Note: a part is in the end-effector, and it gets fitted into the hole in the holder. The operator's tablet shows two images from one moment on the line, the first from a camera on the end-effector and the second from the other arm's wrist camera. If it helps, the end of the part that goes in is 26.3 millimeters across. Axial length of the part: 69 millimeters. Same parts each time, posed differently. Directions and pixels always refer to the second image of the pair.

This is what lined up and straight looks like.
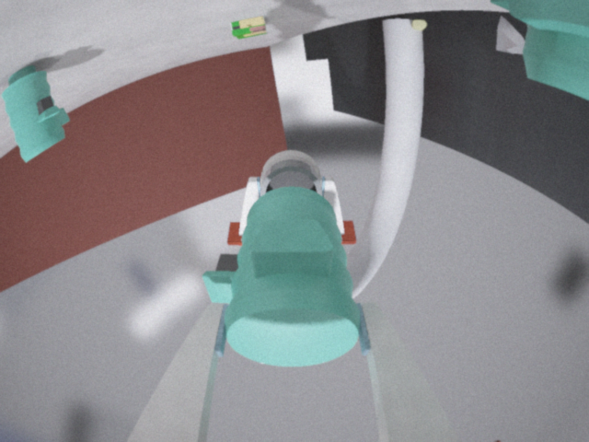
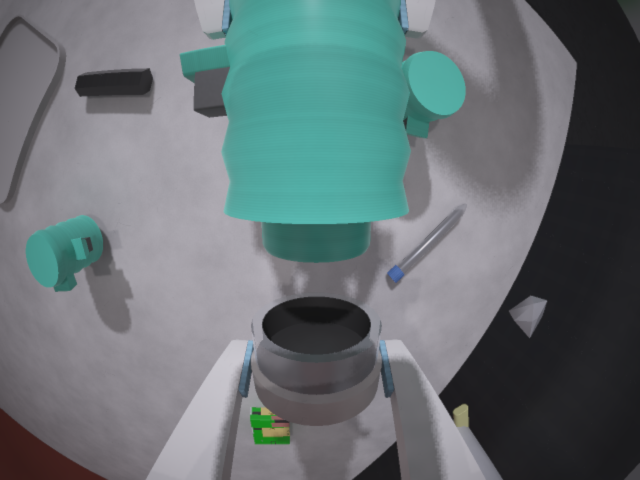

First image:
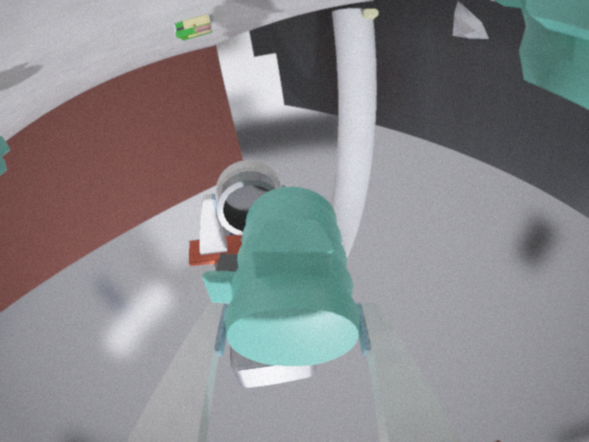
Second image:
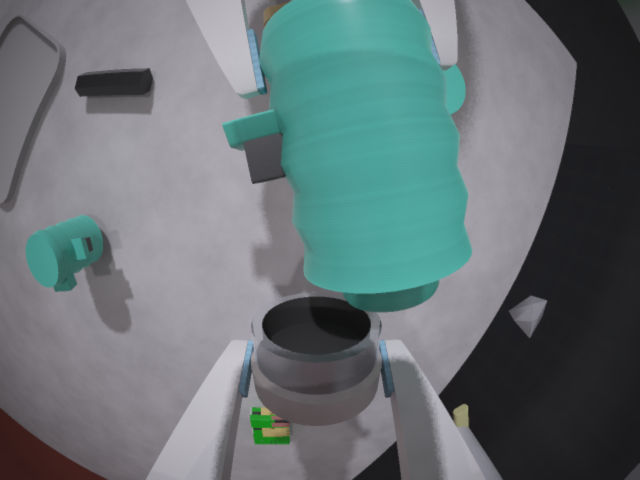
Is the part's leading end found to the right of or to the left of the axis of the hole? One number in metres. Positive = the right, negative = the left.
0.0198
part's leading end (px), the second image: [391, 288]
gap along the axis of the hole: 0.0095 m

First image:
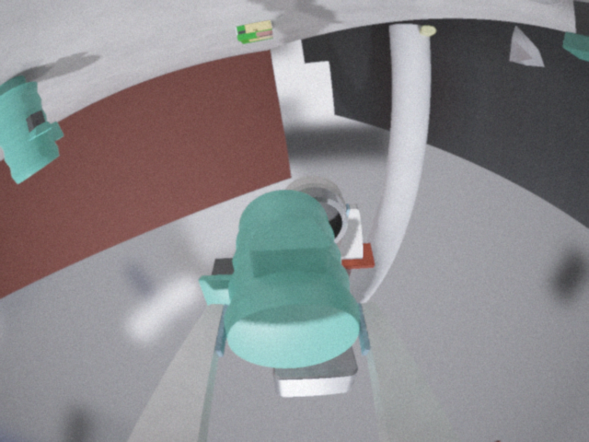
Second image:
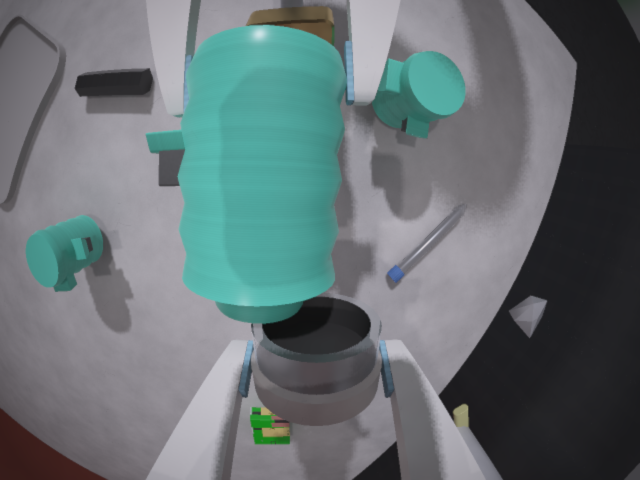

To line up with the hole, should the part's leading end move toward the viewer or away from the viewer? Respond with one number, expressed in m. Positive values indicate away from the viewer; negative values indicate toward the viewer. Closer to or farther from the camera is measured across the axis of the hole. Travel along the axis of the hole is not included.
-0.0084

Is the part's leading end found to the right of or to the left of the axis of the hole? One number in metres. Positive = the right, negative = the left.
-0.0161
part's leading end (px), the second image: [259, 302]
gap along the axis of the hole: 0.0022 m
